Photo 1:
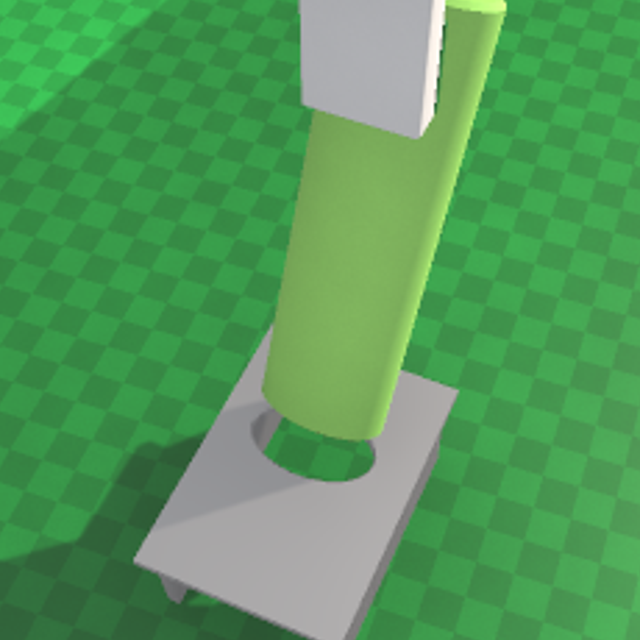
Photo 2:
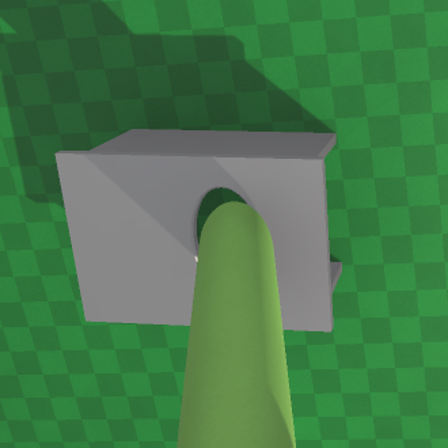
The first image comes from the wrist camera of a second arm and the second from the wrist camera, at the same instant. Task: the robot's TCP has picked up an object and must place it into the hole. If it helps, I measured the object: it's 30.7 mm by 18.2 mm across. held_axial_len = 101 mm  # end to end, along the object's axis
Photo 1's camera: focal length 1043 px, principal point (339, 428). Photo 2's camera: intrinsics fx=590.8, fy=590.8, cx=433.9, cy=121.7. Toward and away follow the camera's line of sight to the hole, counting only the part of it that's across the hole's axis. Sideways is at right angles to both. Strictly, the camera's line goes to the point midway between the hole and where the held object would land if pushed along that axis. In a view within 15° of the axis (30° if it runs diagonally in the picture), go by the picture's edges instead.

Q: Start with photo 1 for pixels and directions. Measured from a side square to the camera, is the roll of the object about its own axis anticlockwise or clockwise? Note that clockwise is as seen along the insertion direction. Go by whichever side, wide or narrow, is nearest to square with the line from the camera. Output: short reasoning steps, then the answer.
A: Across its leading end, its midline runs from (268, 389) to (374, 433)
Square to the camera, that would run from (264, 397) to (378, 424)
So it's rolled about 15° clockwise
=> clockwise
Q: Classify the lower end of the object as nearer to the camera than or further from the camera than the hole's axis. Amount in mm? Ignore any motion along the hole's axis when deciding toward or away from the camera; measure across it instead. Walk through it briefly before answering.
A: Photo 1: leading end at (321, 411), hole at (312, 441)
Photo 2: leading end at (237, 252), hole at (226, 241)
Let g be the gap along the axis, d the offset away from photo 1's camera, and s the offset to the right in photo 1
s ≈ 2.5 mm
In photo 1 it looks 7.0 mm out along the axis: 0.5 g + 0.87 d - 0.01 s = 7.0
In photo 2 it looks 0.4 mm out along the axis: 0.58 g - 0.77 d + 0.28 s = 0.4
Solving: g = 5.8 mm, d = 4.7 mm
=> further, 4.7 mm
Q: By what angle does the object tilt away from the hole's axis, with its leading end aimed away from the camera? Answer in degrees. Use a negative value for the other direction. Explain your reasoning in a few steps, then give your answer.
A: Leading end at (321, 411)
50 mm back along its center line: (364, 228)
If it were straight, that would be at (313, 277)
The difference has a component of 57.2 px further from the camera
At about 3.86 px/mm, that's 57.2 / 3.86 = 14.8 mm
Its rear end leans asin(14.8 / 50) = 17° that way, so its leading end points nearer to the camera
=> -17
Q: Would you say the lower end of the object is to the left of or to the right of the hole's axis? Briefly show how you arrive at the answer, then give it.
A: Leading end at (321, 411), hole at (312, 441)
Gap along the axis ≈ 5.9 mm
Pushed straight in, it lands at (322, 423)
Its miss has a component of 10.5 px to the right
Scale that way ≈ 4.16 px/mm
Offset = 10.5 / 4.16 = 2.5 mm
=> right
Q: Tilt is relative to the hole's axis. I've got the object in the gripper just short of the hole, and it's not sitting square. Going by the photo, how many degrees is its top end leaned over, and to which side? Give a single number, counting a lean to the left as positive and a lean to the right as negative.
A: -13°
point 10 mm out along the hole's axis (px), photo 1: (311, 420)
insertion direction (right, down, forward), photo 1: [0.02, 0.51, 0.86]
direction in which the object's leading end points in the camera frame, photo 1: [-0.19, 0.74, 0.64]
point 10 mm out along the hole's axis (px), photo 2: (210, 260)
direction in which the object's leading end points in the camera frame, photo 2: [-0.30, -0.32, 0.90]
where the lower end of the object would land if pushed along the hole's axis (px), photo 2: (245, 242)
